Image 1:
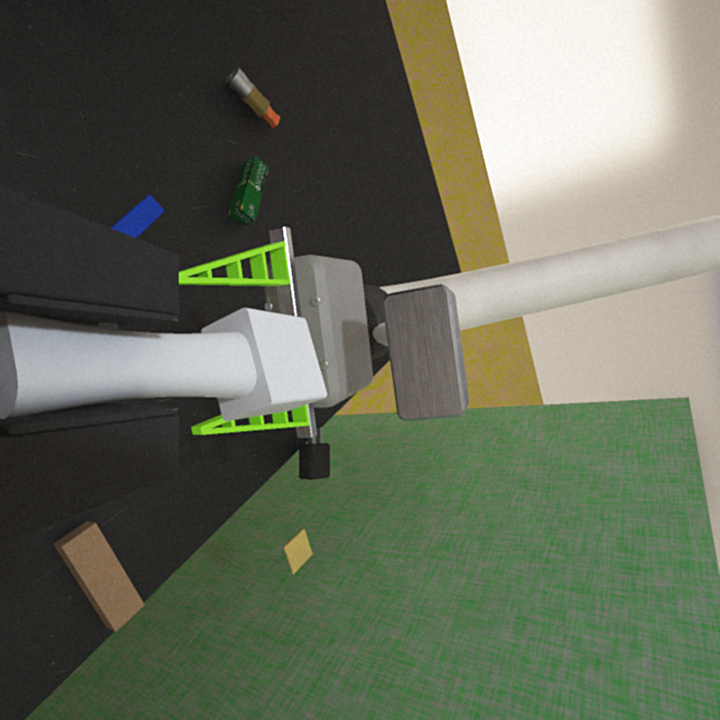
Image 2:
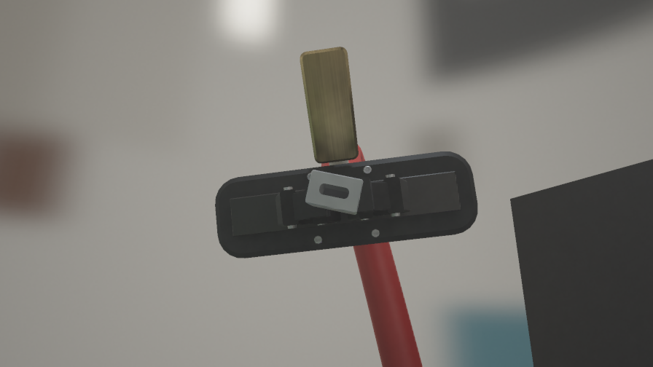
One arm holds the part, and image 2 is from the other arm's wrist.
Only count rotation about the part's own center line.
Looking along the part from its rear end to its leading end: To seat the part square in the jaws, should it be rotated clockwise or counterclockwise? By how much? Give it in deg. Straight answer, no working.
clockwise, 19 degrees

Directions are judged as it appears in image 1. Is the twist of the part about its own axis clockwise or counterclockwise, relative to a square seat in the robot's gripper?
counterclockwise

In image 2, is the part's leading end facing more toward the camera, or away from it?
toward

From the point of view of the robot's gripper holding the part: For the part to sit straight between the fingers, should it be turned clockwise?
yes
